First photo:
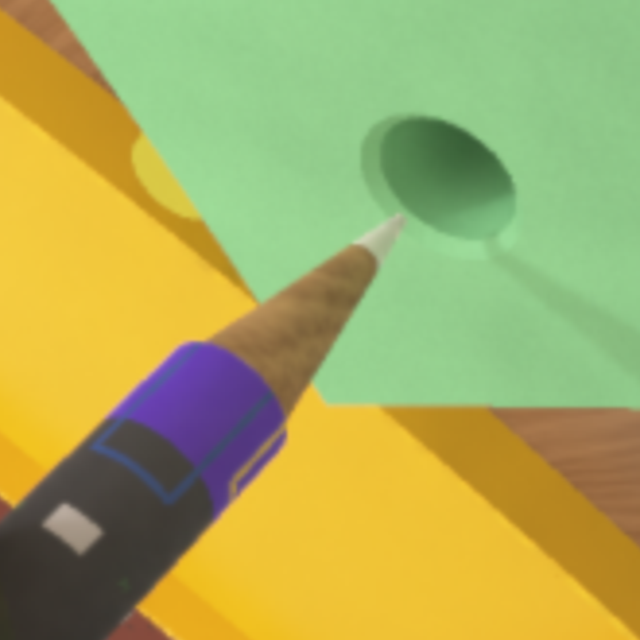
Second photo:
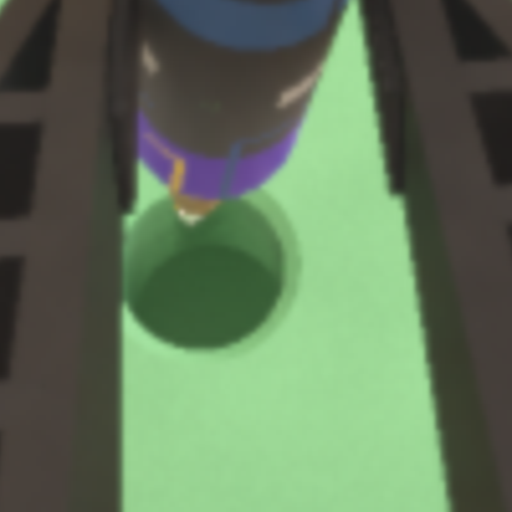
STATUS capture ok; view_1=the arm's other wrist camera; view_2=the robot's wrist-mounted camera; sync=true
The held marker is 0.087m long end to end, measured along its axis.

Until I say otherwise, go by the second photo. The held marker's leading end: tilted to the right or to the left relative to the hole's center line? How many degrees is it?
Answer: 6.3° left
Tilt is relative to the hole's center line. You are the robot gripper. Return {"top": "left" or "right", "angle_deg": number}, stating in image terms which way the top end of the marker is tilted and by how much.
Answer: {"top": "right", "angle_deg": 6.3}
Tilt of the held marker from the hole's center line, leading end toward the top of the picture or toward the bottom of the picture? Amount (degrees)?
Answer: 0.6° up
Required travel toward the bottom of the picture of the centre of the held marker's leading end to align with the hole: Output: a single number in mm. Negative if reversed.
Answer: 4.1
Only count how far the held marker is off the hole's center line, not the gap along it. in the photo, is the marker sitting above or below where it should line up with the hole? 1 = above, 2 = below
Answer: 1
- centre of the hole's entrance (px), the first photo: (440, 188)
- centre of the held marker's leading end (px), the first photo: (401, 219)
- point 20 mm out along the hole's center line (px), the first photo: (353, 306)
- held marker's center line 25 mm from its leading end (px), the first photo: (275, 350)
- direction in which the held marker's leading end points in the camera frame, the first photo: [0.64, -0.65, 0.41]
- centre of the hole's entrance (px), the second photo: (200, 264)
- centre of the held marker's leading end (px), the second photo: (189, 215)
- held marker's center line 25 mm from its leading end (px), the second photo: (205, 144)
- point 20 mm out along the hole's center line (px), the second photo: (189, 213)
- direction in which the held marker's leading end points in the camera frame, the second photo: [-0.11, 0.42, 0.90]
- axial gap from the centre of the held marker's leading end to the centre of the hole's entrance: 3.7 mm
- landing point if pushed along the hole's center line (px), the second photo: (191, 224)
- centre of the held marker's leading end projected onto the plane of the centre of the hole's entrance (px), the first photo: (416, 199)
